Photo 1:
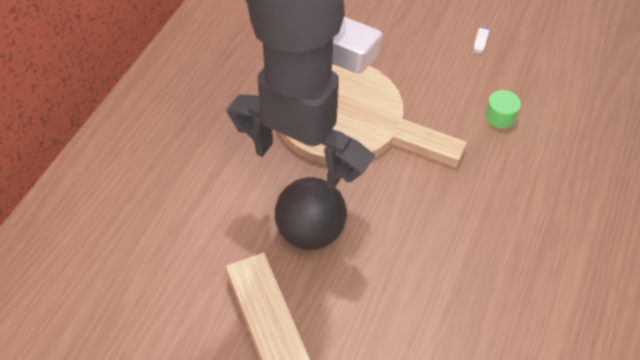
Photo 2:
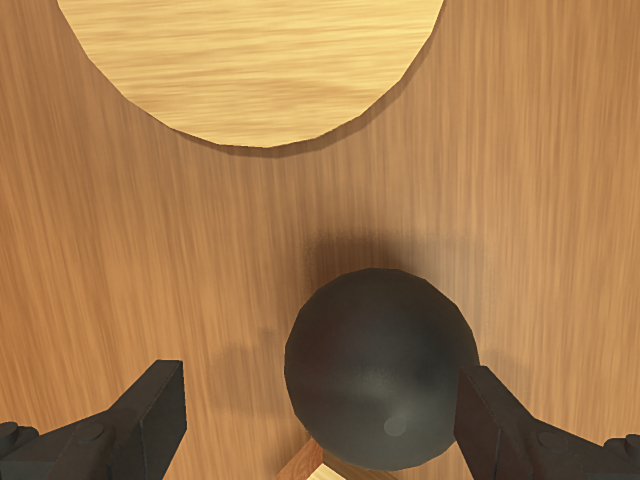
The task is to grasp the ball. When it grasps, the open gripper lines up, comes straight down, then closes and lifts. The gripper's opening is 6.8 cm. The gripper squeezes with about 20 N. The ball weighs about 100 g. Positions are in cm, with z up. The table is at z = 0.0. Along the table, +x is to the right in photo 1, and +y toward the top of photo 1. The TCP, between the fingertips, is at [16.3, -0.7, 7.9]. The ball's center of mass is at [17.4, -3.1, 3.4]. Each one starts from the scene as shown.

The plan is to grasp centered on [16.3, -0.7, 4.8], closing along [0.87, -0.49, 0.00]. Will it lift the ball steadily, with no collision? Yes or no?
No

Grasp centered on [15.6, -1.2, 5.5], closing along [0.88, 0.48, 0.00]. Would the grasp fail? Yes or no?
Yes
